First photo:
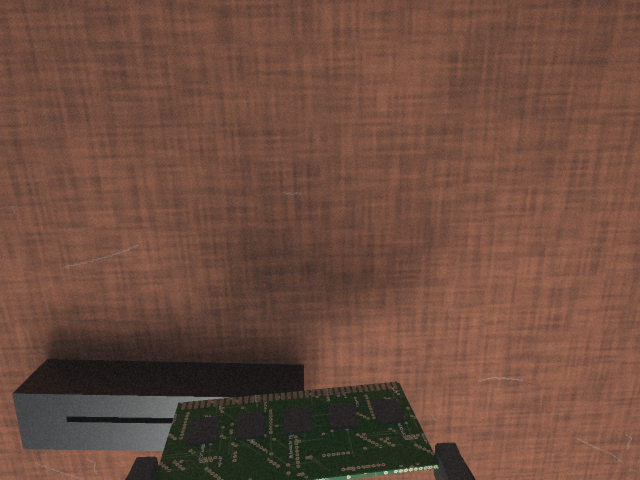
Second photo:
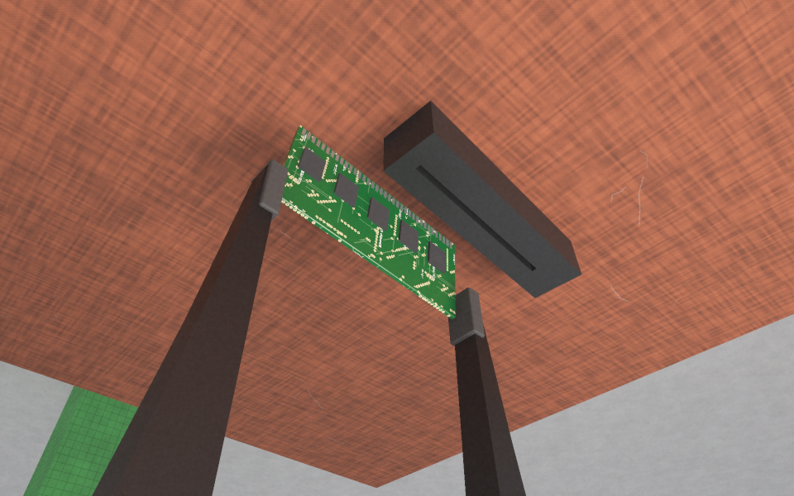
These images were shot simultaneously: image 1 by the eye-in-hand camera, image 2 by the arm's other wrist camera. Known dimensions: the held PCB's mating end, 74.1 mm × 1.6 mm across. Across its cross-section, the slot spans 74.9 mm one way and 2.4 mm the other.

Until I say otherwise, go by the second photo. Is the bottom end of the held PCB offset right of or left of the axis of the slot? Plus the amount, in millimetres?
Left, 35.8 mm
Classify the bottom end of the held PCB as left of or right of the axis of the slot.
Left
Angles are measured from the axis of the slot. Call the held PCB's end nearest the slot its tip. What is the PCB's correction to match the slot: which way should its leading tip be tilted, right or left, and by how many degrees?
Left, 4.0 degrees
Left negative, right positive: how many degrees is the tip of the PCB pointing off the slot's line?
4.0°
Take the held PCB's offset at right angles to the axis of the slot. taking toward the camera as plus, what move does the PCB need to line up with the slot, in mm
-23.3 mm
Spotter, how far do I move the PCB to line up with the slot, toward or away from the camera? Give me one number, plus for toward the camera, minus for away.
-23.3 mm
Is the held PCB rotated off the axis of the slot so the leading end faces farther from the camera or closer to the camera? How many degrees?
Farther, 2.8°
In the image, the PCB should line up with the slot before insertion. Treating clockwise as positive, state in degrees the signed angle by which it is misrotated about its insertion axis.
-4.2°
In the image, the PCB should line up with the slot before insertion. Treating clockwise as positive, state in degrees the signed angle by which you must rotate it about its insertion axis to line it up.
+4.2°
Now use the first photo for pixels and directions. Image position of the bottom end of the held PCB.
[291, 393]
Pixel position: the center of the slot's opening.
[176, 420]
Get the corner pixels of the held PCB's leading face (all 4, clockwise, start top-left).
[183, 401], [394, 381], [393, 385], [183, 405]
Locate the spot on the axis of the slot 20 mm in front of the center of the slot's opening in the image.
[157, 467]
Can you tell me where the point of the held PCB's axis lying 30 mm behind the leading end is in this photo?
[297, 462]
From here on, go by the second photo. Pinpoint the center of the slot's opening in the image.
[481, 223]
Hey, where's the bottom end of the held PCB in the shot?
[382, 190]
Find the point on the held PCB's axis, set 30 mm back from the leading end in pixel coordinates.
[374, 247]
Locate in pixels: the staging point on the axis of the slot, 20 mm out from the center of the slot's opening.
[487, 260]
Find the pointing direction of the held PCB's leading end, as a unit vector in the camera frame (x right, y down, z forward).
[0.08, -0.69, 0.72]
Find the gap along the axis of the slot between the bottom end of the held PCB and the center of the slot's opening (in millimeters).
3.2 mm
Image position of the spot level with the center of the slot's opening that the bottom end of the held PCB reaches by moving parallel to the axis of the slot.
[382, 184]
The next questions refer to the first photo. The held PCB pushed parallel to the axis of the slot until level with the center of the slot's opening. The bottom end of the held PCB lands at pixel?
[291, 387]
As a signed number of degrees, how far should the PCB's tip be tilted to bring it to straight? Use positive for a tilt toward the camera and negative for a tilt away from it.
+2.4°
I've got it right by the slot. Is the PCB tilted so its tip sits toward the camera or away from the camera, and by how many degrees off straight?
Tip away from the camera, 2.4°
